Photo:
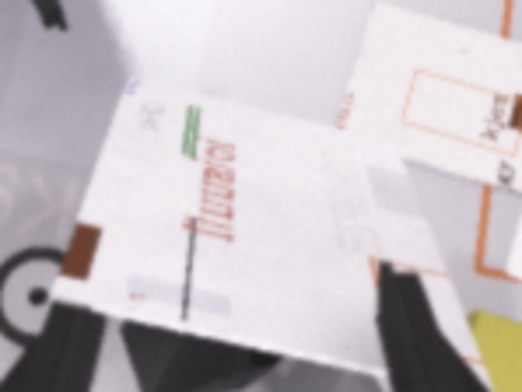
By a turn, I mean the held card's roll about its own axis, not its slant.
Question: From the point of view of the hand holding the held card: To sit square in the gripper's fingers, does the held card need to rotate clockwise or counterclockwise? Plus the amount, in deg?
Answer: Counterclockwise, 15°
